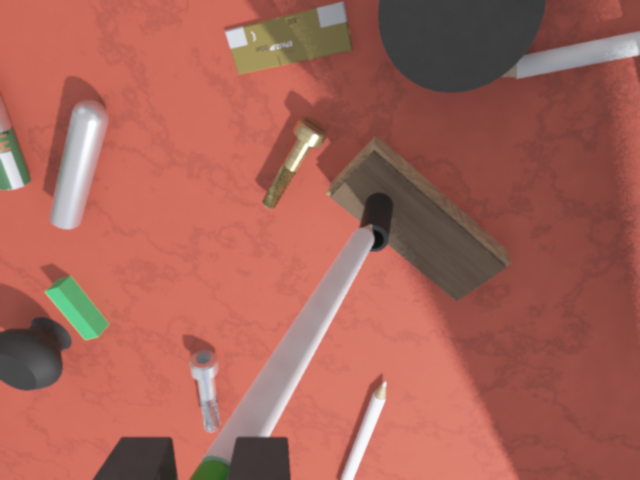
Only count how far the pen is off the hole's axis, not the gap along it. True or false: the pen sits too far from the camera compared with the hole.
False
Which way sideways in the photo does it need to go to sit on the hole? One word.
right
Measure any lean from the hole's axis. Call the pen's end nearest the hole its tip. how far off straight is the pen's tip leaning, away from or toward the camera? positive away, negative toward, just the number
+7°
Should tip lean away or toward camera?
toward
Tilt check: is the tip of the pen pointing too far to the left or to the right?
right
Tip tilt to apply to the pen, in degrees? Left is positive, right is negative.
+8°
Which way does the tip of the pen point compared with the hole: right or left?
Right
